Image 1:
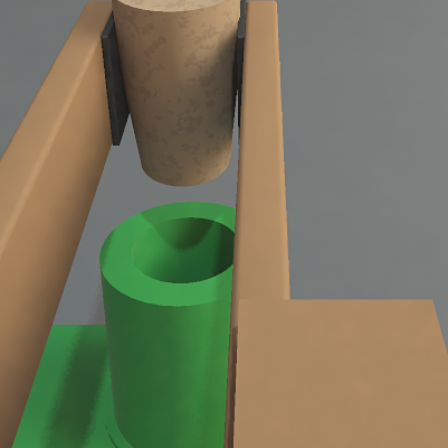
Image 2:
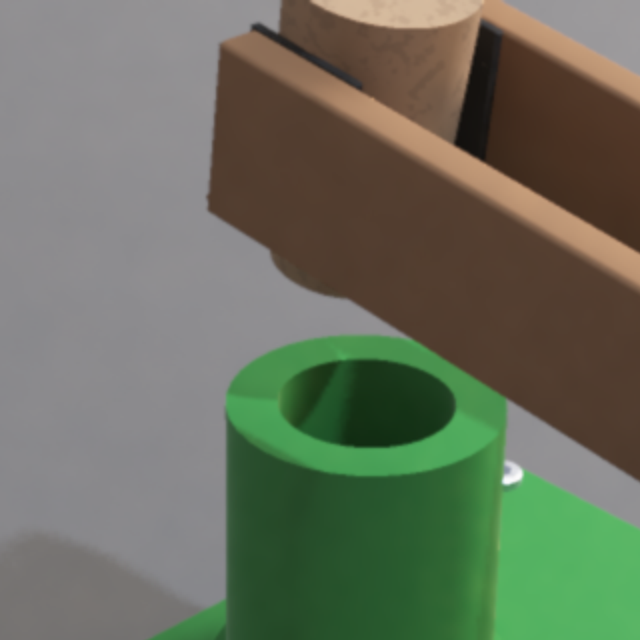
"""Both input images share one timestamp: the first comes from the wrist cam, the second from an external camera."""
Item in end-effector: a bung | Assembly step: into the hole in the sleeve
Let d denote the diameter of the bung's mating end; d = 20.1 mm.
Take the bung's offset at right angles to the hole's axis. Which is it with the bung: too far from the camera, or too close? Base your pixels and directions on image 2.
Too far from the camera, 3.2 mm.
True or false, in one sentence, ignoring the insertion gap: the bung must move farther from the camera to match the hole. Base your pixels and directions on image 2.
False, it must not move farther from the camera.
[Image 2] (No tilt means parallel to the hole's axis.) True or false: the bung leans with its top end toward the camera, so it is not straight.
True
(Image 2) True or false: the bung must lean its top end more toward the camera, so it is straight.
False
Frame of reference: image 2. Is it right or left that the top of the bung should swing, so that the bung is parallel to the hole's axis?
Left
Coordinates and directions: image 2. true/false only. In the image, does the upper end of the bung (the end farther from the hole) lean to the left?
false
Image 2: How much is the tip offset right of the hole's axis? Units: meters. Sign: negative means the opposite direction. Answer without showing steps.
-0.0031
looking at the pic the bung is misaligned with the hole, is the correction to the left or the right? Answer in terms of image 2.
to the right
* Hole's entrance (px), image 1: (186, 248)
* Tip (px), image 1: (185, 157)
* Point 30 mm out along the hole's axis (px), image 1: (179, 104)
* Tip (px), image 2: (343, 258)
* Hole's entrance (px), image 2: (367, 402)
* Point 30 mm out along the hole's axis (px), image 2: (373, 166)
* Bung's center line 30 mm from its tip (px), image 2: (378, 23)
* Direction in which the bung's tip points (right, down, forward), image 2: [-0.20, 0.78, 0.59]
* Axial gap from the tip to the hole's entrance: 0.0169 m
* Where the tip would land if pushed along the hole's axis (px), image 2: (341, 387)
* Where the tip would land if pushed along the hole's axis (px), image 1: (189, 234)
